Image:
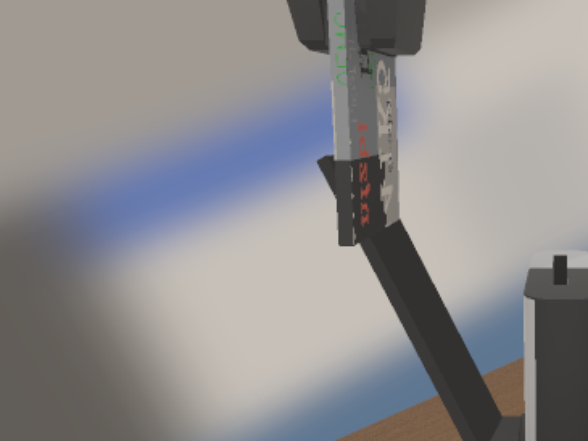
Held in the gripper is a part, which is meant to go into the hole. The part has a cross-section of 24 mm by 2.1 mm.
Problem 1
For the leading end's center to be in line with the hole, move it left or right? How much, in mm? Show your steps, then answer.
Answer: Leading end at (372, 231), hole at (559, 268)
Gap along the axis ≈ 10.2 mm
Pushed straight in, it lands at (376, 296)
Its miss has a component of 182.9 px left
Scale that way ≈ 5.98 px/mm
Offset = 182.9 / 5.98 = 30.6 mm
Answer: 30.6 mm right

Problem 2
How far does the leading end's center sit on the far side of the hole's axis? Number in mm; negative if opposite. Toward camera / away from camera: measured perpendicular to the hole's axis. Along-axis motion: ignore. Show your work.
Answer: Leading end at (372, 231), hole at (559, 268)
Gap along the axis ≈ 10.2 mm
Pushed straight in, it lands at (376, 296)
Its miss has a component of 22.6 px to the near side
Scale that way ≈ 1.4 px/mm
Offset = 22.6 / 1.4 = 16.1 mm
Answer: -16.1

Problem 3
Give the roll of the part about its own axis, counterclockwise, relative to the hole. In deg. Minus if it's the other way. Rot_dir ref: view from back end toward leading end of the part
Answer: -2

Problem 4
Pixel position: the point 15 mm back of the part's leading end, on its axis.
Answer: (368, 130)

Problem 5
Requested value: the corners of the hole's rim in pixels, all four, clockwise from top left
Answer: (553, 254), (566, 254), (567, 284), (551, 284)

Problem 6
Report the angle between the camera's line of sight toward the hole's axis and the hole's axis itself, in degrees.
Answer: 77

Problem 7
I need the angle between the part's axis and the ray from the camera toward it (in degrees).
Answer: 80

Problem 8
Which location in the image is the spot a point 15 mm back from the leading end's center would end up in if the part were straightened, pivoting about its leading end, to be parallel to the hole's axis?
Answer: (366, 130)
